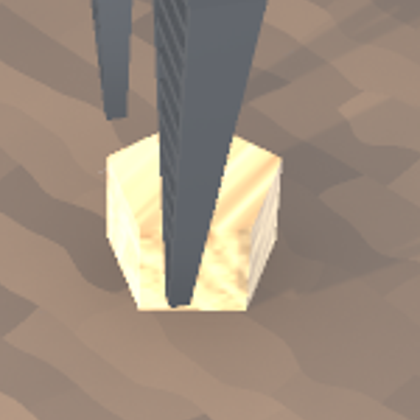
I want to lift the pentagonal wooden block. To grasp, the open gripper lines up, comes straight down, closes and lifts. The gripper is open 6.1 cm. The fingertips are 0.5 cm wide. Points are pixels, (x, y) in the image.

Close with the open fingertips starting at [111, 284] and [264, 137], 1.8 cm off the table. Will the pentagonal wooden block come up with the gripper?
Yes.
